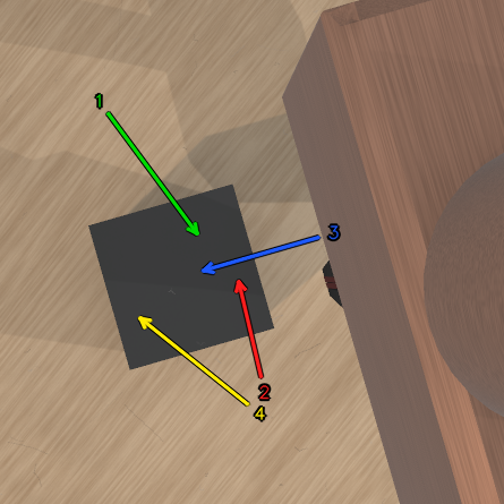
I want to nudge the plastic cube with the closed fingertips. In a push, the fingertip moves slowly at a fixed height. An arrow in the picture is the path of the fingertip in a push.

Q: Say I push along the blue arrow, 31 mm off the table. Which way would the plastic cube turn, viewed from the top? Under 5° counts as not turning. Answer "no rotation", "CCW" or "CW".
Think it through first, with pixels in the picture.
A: The push goes from [318, 237] to [203, 270].
In the picture, it goes mostly left.
The center of mass is at [182, 276].
The push's line passes through the center of mass.
Pushing left, through the center of mass, slides it with almost no turn.
Answer: no rotation
